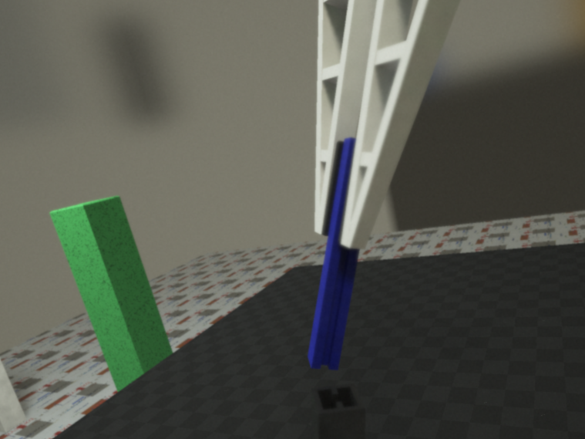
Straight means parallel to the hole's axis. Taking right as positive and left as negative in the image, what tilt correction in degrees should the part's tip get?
10°
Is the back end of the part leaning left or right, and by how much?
Right, 10°
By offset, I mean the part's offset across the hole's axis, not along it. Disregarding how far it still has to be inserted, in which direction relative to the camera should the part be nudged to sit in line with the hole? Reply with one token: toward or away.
toward
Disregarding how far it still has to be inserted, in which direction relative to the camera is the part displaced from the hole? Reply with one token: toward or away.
away
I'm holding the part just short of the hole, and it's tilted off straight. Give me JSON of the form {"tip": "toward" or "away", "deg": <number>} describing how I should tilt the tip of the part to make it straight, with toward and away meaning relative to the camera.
{"tip": "away", "deg": 4}
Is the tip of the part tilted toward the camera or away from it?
toward
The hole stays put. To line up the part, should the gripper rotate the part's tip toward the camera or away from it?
Rotate the tip 4° away from the camera.
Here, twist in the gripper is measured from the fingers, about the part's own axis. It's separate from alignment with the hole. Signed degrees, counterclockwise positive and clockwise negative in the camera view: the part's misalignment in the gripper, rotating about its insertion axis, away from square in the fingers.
-15°
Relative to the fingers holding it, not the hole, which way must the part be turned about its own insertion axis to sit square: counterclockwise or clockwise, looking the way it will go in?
Counterclockwise
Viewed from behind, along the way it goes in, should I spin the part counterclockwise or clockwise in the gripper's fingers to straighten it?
counterclockwise
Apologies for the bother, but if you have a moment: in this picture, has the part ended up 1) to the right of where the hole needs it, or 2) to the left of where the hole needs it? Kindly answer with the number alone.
2
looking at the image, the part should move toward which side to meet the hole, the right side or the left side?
the right side
